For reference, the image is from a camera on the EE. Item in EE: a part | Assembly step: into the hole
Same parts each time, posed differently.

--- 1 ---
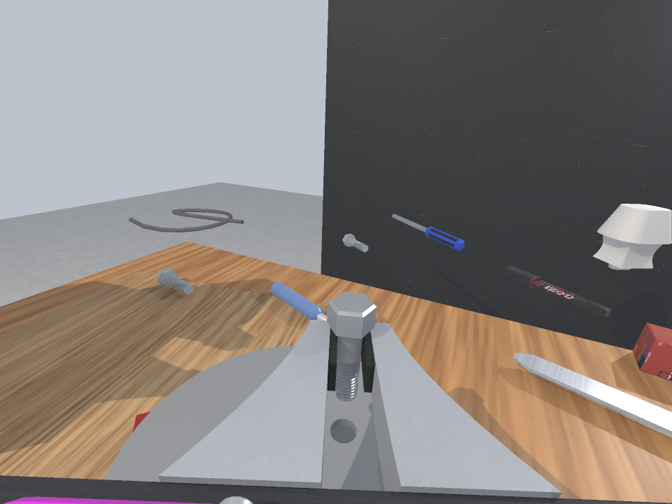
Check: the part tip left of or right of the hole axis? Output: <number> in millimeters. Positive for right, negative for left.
-0.2
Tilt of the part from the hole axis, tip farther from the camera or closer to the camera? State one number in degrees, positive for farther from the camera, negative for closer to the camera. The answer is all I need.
0
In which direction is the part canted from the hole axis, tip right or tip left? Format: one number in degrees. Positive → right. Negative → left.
0
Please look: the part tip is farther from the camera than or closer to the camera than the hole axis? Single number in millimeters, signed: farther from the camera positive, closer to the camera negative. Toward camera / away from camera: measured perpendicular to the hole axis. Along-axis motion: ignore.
+1.5
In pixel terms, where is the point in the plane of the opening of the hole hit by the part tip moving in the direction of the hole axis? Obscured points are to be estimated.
(343, 426)
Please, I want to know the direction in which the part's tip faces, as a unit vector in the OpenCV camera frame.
[-0.05, 0.93, 0.38]

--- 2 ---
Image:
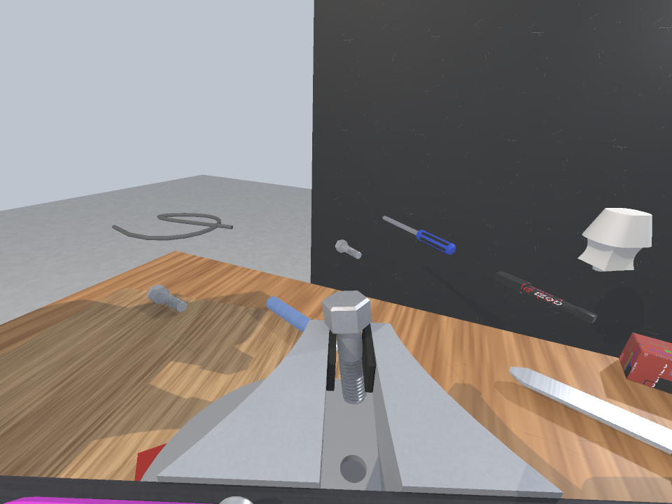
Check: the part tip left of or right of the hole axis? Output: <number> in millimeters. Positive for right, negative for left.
-2.0
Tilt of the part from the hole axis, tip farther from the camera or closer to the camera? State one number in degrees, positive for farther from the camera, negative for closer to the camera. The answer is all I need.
-6
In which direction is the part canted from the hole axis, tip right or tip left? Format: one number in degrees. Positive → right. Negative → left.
+9
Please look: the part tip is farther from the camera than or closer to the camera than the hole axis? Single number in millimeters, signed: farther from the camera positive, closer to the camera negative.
+4.4
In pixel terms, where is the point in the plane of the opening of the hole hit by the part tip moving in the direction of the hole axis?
(349, 454)
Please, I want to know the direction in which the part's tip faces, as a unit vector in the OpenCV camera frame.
[0.09, 0.96, 0.28]

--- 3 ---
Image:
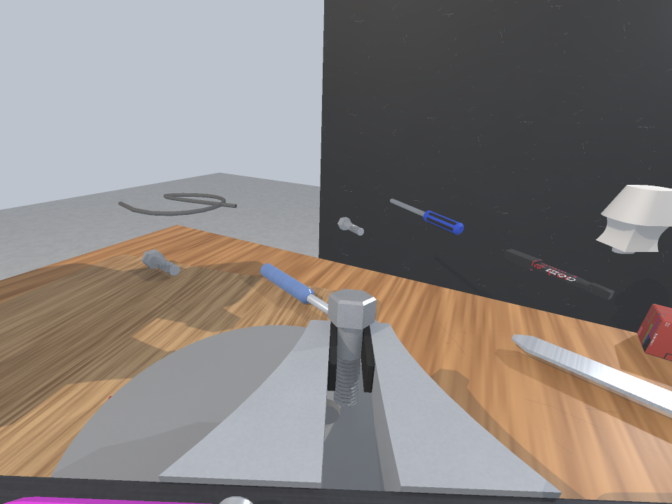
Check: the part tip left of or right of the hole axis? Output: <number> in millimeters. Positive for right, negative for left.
+6.1
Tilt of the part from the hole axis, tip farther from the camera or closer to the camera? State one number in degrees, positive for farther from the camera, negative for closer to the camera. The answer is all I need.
-13
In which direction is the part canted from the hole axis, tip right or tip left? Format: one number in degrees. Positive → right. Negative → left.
0
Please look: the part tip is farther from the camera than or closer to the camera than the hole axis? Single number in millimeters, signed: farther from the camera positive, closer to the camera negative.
+1.4
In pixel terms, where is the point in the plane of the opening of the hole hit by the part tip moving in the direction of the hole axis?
(344, 408)
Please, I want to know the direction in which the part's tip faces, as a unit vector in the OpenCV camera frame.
[-0.06, 0.98, 0.18]

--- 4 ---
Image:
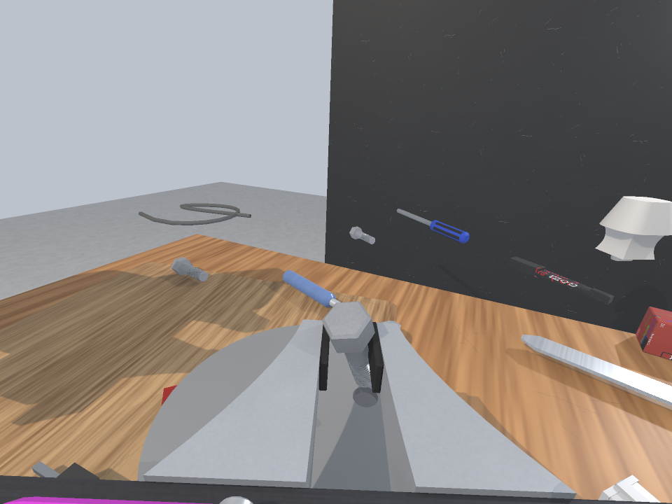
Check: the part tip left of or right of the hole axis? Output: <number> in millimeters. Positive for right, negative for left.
-0.7
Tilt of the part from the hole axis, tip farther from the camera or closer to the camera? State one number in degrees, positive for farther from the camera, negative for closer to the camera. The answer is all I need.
+21
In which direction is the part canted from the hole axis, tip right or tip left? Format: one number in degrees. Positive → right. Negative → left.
+12
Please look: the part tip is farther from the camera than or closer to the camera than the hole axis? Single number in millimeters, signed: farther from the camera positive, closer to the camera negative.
-1.2
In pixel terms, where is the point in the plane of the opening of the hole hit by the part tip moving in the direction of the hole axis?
(363, 399)
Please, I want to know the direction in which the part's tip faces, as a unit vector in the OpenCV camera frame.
[0.22, 0.74, 0.64]

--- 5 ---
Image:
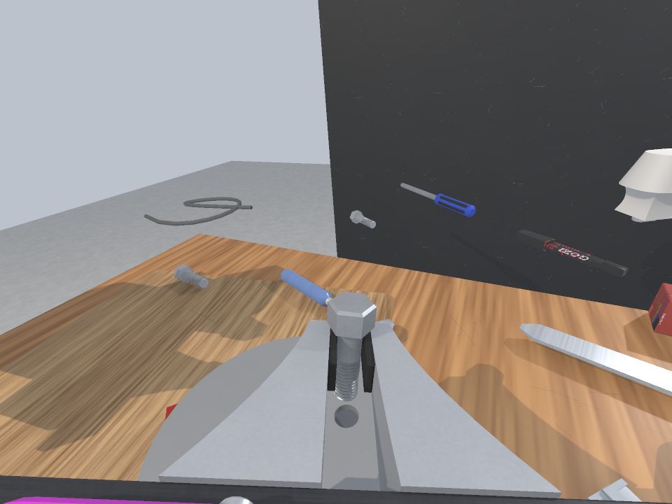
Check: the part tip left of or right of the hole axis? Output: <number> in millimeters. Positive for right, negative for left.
+0.4
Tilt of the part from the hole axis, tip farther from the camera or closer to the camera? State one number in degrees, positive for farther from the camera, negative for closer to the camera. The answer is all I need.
-6
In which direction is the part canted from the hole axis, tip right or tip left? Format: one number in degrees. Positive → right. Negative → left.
-7
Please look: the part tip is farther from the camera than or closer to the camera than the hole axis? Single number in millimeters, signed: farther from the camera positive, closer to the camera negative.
-5.0
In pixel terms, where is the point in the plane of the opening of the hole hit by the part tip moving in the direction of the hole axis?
(348, 428)
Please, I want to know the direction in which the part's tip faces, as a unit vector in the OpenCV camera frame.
[-0.05, 0.93, 0.38]

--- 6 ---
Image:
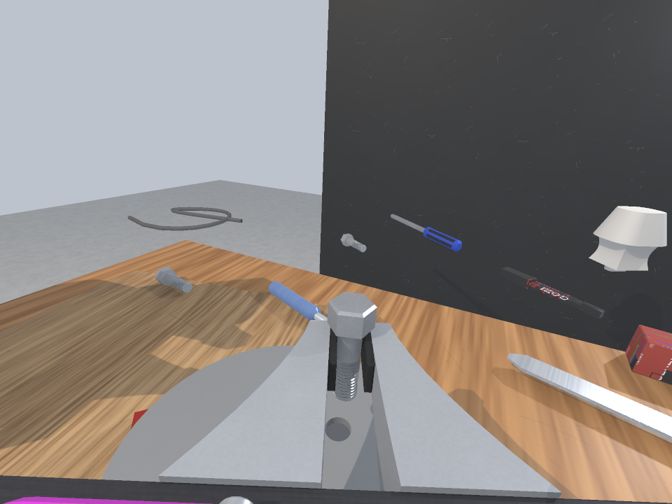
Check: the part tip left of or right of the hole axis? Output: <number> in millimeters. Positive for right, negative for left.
+1.4
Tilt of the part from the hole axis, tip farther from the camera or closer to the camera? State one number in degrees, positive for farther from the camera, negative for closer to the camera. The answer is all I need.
0
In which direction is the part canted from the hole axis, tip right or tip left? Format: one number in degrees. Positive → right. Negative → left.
0
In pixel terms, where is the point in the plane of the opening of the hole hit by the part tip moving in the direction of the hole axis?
(342, 429)
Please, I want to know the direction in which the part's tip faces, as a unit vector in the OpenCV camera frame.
[-0.05, 0.92, 0.38]

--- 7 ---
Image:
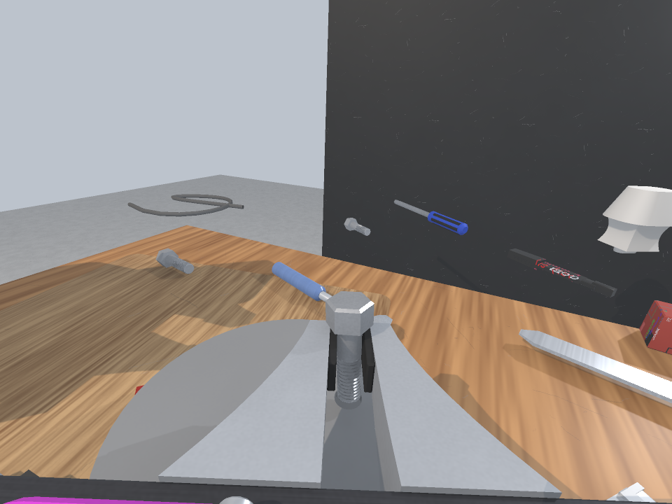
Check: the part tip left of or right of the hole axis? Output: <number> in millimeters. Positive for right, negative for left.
+0.2
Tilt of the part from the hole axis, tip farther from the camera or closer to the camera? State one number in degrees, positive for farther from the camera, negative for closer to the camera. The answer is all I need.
-4
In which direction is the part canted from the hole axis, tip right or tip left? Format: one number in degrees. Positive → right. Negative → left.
+3
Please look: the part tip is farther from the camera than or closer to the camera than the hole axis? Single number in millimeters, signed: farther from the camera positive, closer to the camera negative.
-2.0
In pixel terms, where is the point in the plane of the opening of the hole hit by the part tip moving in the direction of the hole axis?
(348, 402)
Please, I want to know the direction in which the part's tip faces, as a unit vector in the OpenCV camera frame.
[0.01, 0.95, 0.32]

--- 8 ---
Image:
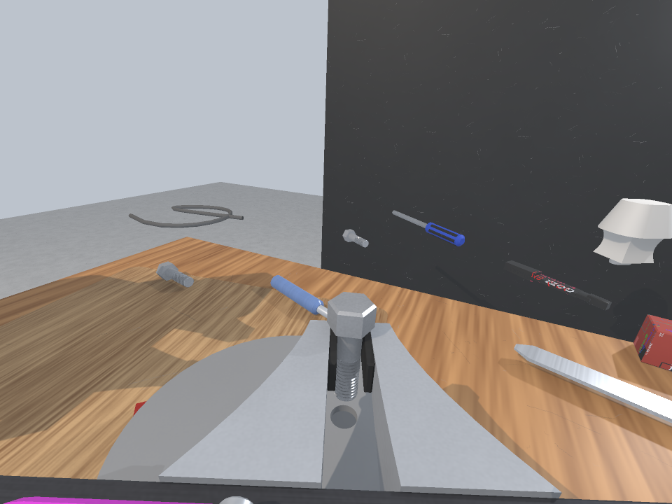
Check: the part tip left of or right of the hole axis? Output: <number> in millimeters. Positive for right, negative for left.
0.0
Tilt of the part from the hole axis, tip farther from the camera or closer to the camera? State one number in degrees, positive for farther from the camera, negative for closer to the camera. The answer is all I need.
0
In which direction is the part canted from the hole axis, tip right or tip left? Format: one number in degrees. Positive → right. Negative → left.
0
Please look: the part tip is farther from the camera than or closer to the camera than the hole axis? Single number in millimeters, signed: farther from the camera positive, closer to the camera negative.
0.0
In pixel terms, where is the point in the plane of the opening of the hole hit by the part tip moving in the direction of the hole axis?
(343, 416)
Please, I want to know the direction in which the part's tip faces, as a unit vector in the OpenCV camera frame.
[-0.05, 0.93, 0.38]
